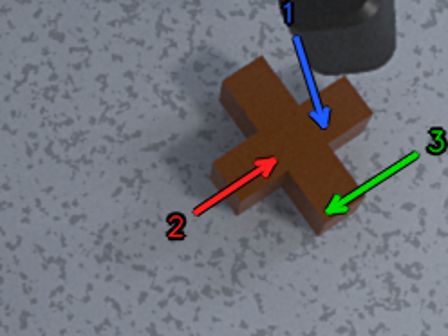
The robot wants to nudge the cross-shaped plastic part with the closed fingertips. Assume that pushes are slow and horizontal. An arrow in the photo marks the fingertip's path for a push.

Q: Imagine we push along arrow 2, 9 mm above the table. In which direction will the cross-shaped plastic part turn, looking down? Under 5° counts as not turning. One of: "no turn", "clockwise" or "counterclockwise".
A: no turn
